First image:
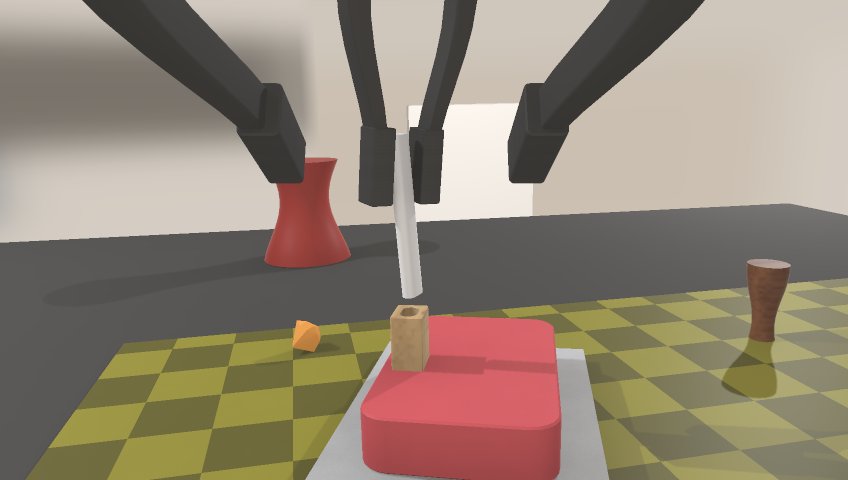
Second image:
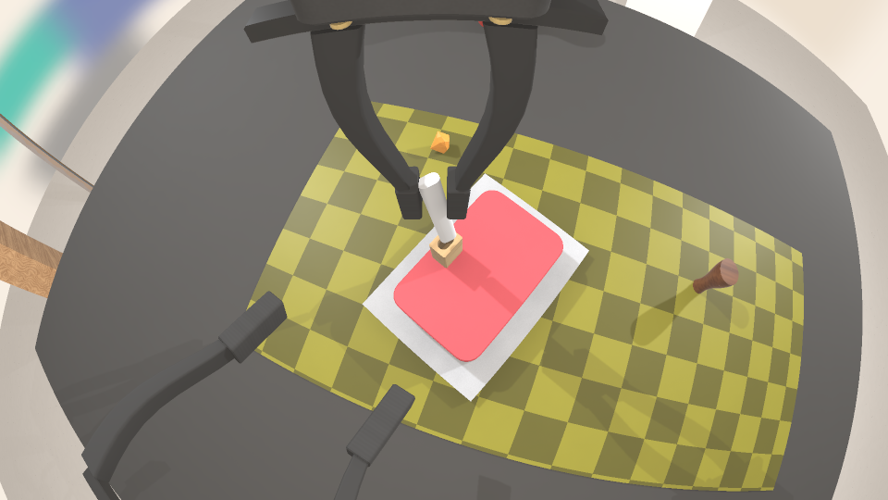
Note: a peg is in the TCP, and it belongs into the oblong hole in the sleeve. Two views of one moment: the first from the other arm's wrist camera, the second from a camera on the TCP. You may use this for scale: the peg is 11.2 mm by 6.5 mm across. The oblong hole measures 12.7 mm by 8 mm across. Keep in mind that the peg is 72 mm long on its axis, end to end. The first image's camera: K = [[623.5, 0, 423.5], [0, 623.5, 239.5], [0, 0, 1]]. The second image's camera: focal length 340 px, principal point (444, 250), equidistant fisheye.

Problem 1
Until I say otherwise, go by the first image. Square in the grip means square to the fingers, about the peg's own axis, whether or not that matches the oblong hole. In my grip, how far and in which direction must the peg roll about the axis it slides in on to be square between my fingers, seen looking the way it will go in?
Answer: 26° clockwise
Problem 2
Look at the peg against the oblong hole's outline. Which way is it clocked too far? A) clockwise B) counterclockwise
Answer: A
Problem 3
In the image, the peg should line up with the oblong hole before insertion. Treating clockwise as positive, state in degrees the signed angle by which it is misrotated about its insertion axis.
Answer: +23°
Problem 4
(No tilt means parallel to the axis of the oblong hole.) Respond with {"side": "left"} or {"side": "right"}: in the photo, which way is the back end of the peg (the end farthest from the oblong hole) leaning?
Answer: {"side": "left"}
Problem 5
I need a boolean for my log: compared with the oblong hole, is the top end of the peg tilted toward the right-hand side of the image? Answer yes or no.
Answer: no
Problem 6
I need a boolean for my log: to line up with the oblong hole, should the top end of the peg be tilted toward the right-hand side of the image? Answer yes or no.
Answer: yes
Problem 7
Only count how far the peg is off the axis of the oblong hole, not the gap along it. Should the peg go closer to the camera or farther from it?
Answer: Closer
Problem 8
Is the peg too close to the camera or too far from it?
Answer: Too far
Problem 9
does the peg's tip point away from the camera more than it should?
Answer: yes
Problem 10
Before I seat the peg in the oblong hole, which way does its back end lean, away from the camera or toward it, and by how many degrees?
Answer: Toward the camera, by 3 degrees.
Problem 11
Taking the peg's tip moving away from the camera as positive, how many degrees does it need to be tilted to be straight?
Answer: -3°
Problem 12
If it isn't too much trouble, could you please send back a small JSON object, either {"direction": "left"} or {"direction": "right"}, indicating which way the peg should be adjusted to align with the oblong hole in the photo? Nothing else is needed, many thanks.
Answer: {"direction": "left"}
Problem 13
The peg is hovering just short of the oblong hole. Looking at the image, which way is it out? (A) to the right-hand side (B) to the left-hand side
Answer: A
